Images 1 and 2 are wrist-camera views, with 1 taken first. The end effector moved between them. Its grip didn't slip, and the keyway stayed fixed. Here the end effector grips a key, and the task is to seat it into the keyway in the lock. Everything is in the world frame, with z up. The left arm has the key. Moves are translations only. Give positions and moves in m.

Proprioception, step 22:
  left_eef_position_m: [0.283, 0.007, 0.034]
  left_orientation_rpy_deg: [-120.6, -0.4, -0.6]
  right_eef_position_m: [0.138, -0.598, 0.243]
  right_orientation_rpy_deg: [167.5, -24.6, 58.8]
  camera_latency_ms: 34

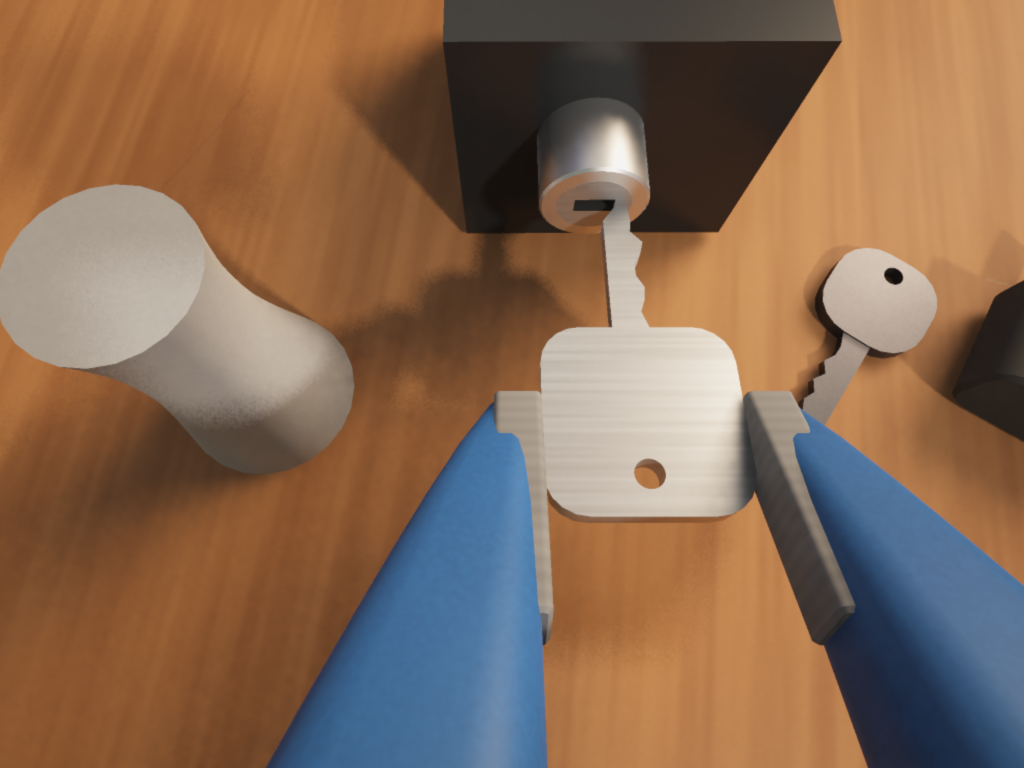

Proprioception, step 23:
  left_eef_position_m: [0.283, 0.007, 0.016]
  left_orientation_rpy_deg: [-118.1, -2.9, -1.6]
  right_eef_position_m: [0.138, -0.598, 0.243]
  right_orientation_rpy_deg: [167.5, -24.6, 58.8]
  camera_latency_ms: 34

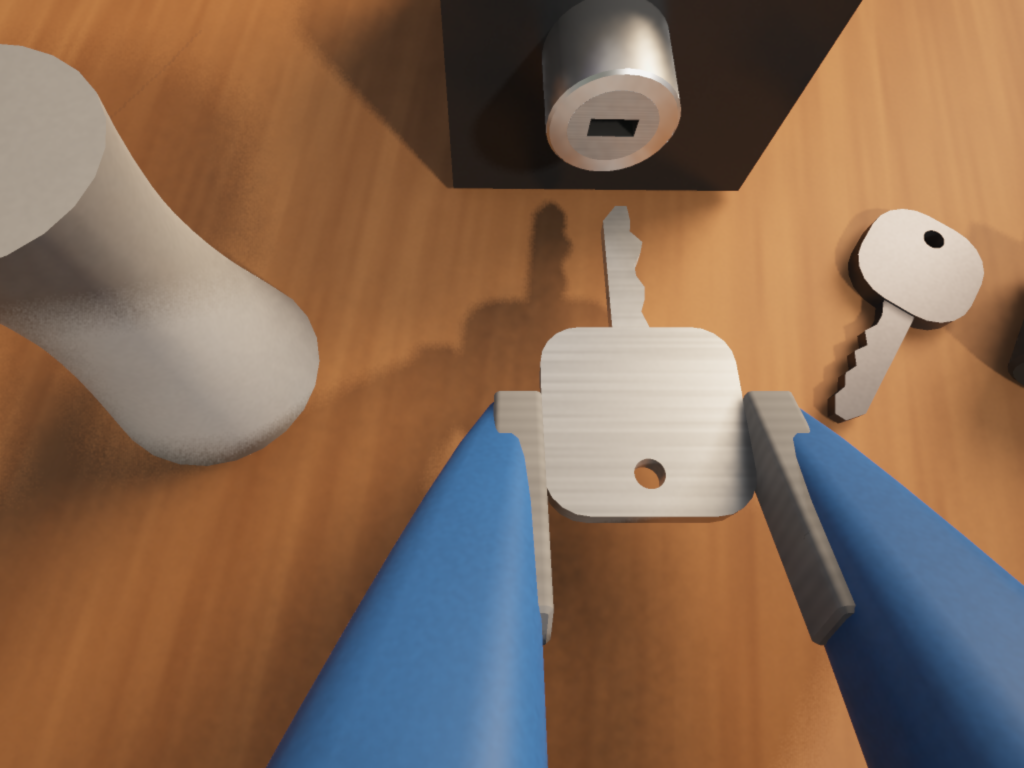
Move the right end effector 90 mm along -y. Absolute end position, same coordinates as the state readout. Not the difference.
[0.138, -0.688, 0.243]
